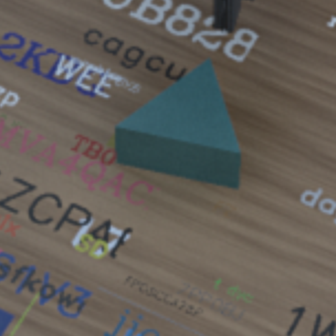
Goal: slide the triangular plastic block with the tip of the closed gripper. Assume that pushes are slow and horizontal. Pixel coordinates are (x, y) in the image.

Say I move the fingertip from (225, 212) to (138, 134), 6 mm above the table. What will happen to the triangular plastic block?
It slides, and turns clockwise by about 20° (seen from above).
